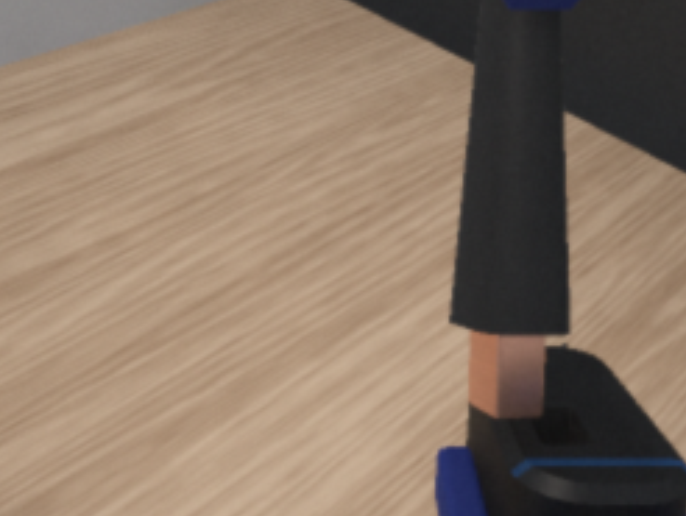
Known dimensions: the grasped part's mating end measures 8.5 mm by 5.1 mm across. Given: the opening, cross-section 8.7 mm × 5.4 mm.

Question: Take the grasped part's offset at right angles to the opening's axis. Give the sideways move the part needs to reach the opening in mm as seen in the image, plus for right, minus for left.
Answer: +6 mm

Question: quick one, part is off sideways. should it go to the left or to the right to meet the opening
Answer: to the right

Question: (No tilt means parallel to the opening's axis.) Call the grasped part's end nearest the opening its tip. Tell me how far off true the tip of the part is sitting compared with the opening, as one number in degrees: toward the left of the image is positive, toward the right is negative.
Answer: -3°

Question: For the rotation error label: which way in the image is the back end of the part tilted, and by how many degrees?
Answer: Left, 3°

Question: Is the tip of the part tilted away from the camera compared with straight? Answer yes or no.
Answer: no

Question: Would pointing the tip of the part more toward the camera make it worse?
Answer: Yes
